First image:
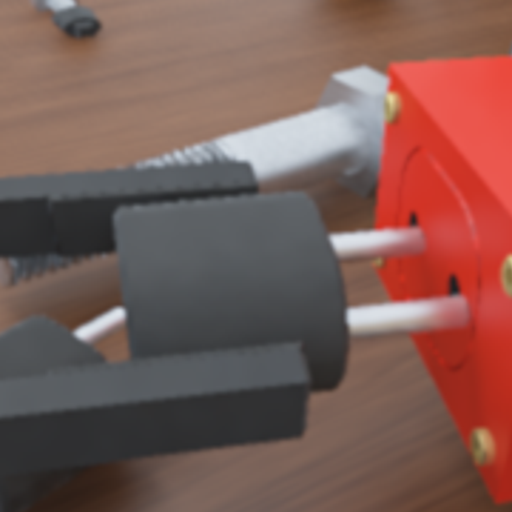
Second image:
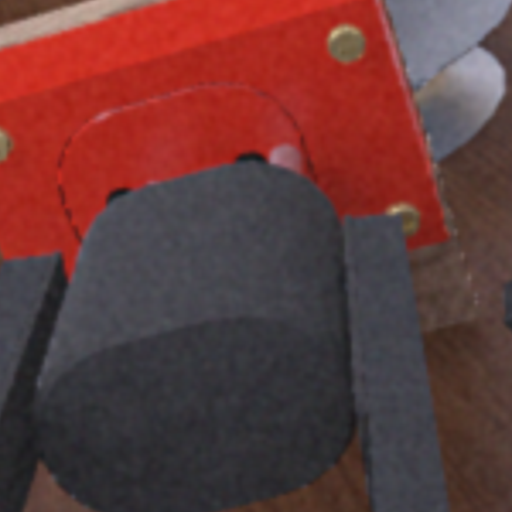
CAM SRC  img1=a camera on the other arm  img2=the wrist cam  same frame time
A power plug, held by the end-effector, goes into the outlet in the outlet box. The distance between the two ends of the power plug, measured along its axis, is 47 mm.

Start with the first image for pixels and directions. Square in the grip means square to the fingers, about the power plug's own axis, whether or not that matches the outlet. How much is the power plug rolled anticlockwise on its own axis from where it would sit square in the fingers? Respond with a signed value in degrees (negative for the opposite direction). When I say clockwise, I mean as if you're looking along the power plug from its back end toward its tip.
8.5
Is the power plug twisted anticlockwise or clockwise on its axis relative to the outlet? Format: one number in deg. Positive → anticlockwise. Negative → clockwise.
-0.7
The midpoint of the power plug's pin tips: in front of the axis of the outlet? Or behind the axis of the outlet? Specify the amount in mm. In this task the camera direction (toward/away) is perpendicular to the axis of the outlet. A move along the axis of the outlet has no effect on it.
in front, 4.5 mm
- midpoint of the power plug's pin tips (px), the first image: [442, 273]
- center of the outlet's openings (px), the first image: [432, 257]
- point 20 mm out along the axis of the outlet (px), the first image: [306, 270]
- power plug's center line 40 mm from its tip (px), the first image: [176, 304]
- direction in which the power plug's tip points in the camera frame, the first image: [0.98, -0.12, 0.17]
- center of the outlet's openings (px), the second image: [187, 185]
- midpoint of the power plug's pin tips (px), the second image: [221, 175]
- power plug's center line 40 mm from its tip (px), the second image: [200, 372]
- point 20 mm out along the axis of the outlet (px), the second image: [171, 270]
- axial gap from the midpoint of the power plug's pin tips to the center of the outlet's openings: 0.3 mm
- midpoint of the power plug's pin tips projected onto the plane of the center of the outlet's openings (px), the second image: [221, 174]
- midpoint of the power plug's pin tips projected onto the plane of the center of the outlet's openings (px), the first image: [444, 273]
